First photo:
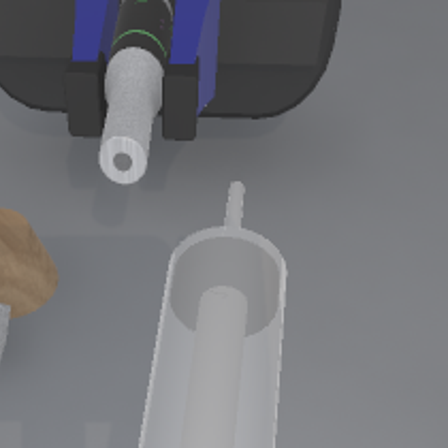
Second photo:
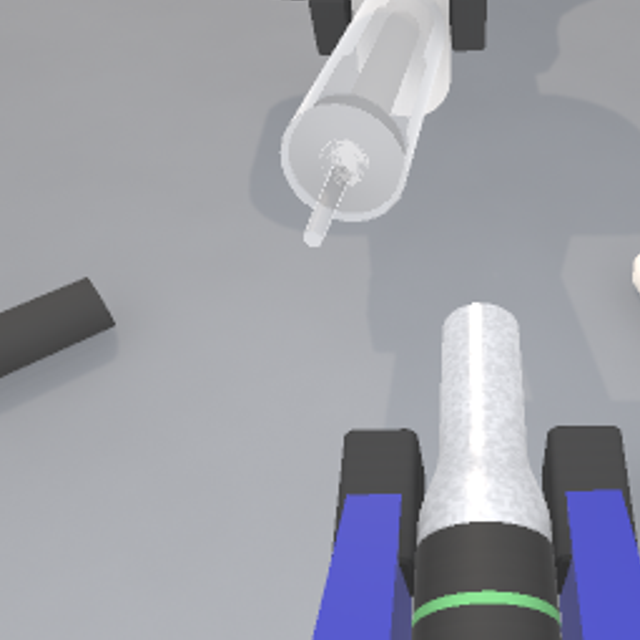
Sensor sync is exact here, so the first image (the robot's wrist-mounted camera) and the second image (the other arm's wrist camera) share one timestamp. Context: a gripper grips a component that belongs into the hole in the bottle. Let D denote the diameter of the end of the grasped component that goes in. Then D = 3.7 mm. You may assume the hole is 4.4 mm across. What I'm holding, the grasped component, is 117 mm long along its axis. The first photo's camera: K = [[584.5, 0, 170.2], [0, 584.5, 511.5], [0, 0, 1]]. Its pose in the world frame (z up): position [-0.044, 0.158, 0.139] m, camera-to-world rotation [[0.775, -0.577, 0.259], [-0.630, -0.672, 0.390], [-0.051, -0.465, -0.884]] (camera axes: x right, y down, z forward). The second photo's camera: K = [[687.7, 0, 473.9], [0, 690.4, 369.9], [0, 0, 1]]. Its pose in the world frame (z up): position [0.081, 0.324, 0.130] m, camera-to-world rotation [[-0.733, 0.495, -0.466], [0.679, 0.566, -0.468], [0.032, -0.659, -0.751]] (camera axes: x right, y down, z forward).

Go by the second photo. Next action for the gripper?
Swing the component's rear end 5 degrees left and 6 degrees toward the camera, pivoting on its tip. Move the component 0.027 m right. Then push it straight in.
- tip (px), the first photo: (237, 187)
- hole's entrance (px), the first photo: (122, 162)
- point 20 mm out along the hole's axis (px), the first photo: (113, 216)
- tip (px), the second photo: (312, 239)
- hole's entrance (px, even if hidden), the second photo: (480, 328)
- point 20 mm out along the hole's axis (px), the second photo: (479, 241)
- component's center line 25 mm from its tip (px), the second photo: (344, 164)
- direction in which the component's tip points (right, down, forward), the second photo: [-0.06, 0.68, -0.73]
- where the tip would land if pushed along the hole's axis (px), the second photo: (296, 309)
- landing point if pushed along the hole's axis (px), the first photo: (237, 145)
